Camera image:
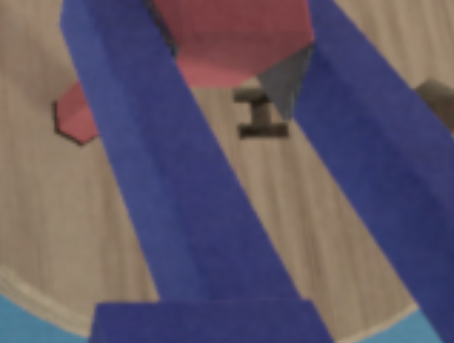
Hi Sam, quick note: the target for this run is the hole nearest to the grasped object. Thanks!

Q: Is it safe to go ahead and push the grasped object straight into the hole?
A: Yes. It's lined up and straight, so slide it straight in.
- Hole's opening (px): [78, 116]
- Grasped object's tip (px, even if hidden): [80, 115]
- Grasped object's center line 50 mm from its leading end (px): [156, 50]
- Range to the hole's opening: 19.8 cm
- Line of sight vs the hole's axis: 18.2°
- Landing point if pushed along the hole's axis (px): [78, 117]
